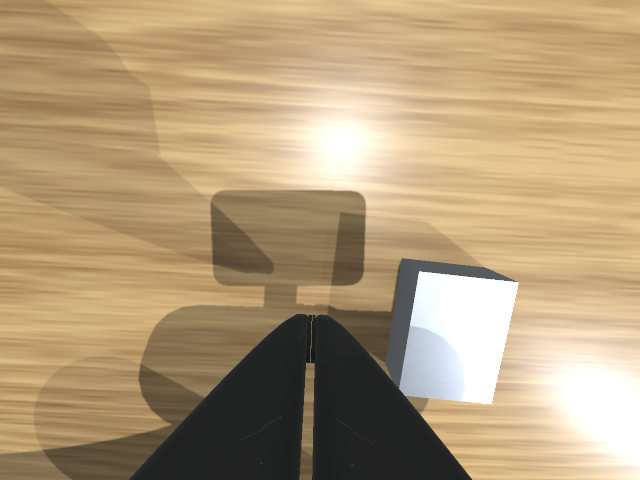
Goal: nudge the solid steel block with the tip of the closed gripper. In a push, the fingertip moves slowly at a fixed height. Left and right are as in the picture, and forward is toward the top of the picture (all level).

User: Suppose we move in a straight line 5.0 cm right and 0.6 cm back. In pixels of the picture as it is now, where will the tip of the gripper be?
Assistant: [434, 332]

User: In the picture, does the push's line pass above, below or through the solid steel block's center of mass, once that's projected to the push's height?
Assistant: Through it

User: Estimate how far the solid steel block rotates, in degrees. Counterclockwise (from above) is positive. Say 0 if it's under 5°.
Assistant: 0

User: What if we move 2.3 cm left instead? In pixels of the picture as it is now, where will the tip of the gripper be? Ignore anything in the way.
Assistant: [254, 319]
